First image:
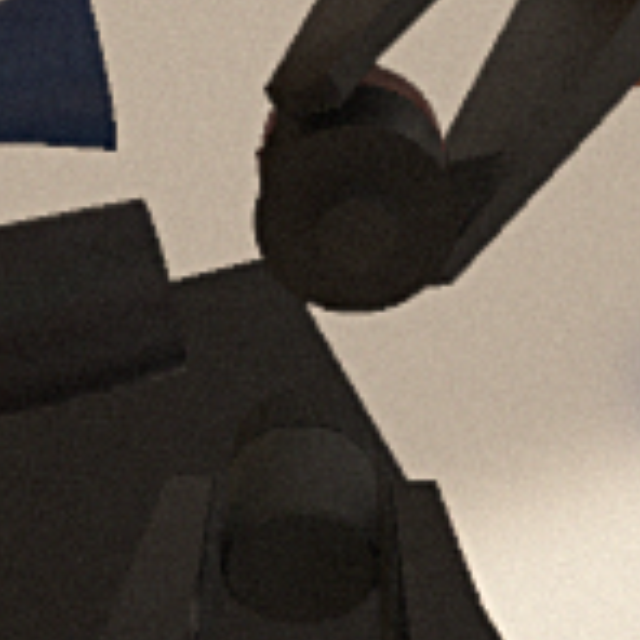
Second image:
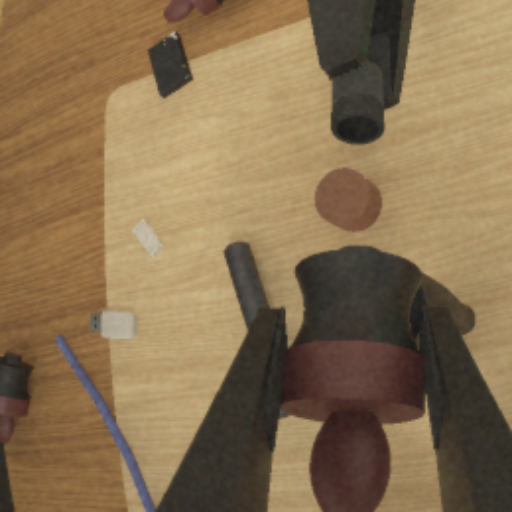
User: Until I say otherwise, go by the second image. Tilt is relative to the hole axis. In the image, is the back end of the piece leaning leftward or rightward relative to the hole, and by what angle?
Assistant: Leftward, 2.8°
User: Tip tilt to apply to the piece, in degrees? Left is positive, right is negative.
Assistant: +2.8°
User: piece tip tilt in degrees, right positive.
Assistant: 2.8
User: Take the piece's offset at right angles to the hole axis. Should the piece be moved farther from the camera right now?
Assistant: Yes
